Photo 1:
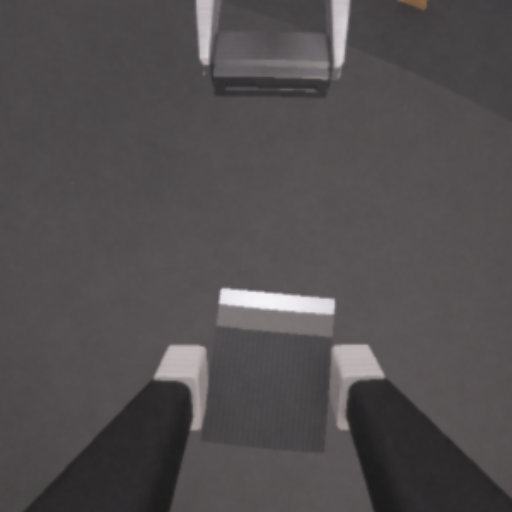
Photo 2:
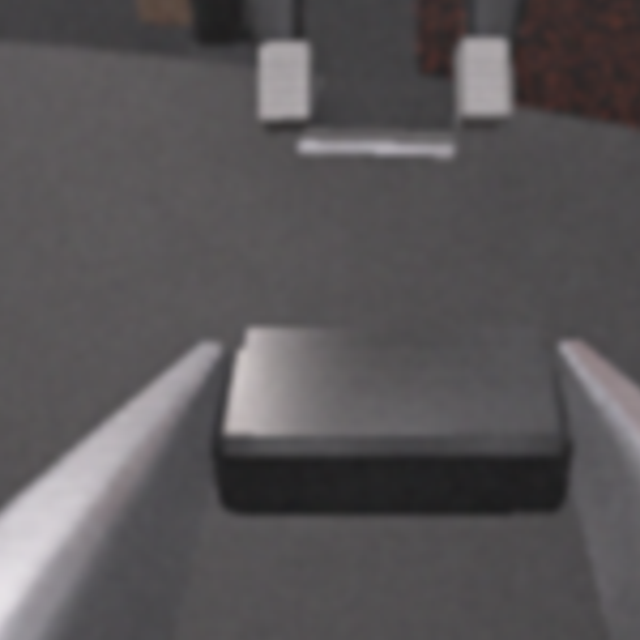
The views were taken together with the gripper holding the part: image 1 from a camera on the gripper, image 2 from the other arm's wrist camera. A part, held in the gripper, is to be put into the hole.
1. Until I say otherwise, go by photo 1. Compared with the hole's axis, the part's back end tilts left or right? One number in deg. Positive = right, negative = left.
-4

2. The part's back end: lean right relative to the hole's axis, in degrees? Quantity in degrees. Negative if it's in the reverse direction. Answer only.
-4

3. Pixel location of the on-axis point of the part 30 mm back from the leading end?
[266, 411]

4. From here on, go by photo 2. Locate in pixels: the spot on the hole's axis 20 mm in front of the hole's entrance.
[392, 275]

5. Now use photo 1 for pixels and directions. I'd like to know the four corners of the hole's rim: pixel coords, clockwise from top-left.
[225, 84], [316, 86], [316, 90], [225, 88]

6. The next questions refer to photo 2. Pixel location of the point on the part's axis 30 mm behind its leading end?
[387, 93]

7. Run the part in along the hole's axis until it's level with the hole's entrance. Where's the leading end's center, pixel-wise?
[368, 387]

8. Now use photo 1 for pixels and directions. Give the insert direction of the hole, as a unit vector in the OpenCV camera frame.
[0.03, -0.90, 0.44]

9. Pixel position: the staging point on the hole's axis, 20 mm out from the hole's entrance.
[269, 132]

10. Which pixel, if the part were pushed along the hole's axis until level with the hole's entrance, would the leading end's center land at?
[280, 97]

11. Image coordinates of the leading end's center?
[277, 295]

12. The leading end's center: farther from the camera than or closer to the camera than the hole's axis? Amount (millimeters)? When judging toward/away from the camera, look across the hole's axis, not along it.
farther, 5 mm

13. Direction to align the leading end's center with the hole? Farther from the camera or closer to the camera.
closer

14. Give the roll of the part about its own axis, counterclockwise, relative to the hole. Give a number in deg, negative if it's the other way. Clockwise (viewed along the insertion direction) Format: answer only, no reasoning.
0

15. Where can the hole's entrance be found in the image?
[270, 87]

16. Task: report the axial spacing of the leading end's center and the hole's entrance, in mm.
70 mm

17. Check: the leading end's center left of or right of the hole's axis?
right

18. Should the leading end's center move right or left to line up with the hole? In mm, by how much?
left, 3 mm

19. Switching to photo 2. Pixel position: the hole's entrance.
[392, 358]

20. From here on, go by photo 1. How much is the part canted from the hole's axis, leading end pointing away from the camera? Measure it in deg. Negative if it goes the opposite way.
0

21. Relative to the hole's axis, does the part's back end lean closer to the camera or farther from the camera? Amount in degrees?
0°

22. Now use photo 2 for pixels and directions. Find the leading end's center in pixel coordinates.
[375, 155]

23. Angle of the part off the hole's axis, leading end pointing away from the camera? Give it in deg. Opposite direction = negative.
0

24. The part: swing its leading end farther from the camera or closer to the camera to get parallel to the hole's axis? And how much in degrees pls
0°
